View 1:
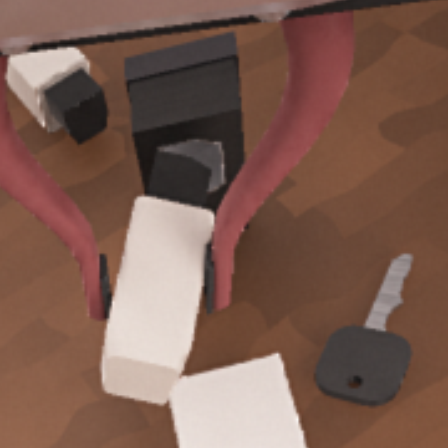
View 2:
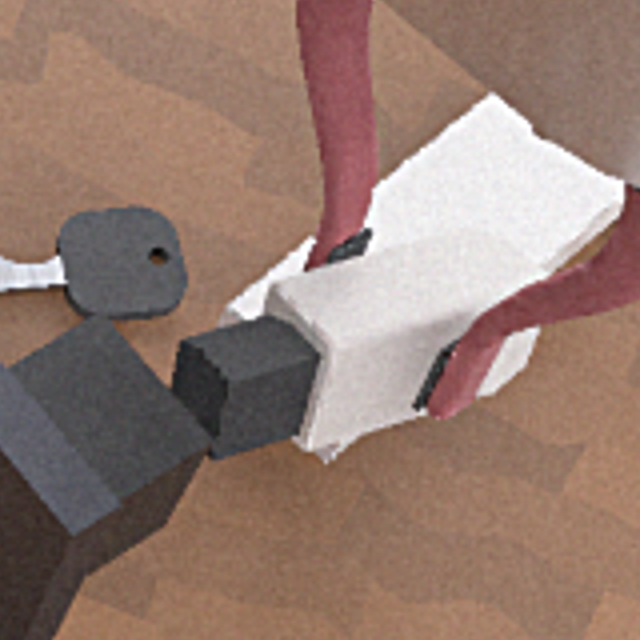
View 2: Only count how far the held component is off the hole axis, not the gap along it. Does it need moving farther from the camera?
Yes.

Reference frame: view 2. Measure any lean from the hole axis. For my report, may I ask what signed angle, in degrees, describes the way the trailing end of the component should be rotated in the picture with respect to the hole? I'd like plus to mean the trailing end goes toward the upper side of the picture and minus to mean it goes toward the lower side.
+14°

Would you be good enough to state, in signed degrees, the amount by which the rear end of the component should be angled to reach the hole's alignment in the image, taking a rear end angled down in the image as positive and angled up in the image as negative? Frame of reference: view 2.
-14°

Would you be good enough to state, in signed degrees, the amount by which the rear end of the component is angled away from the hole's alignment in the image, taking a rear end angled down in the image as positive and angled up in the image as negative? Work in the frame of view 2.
+14°
